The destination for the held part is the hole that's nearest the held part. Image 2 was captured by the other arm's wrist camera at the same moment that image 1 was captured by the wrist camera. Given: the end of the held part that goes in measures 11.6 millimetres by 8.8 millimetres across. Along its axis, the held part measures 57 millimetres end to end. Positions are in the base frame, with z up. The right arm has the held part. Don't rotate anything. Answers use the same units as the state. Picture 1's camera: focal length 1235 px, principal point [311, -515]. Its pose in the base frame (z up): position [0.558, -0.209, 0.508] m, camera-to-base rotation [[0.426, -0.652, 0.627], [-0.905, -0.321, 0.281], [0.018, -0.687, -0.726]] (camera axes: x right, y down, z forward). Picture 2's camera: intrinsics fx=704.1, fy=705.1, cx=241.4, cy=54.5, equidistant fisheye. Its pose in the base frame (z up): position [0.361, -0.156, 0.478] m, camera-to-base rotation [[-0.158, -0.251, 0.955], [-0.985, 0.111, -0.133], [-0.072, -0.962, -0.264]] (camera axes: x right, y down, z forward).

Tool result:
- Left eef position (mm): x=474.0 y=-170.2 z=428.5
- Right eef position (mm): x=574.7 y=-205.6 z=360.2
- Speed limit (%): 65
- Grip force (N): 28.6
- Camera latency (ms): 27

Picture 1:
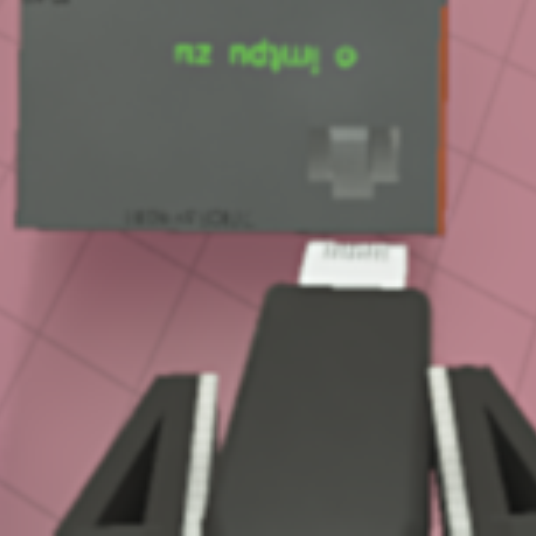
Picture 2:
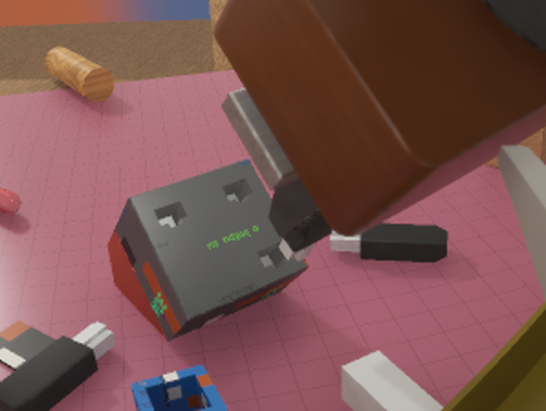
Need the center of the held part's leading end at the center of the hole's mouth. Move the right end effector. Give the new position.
x=589.1 y=-199.1 z=349.7
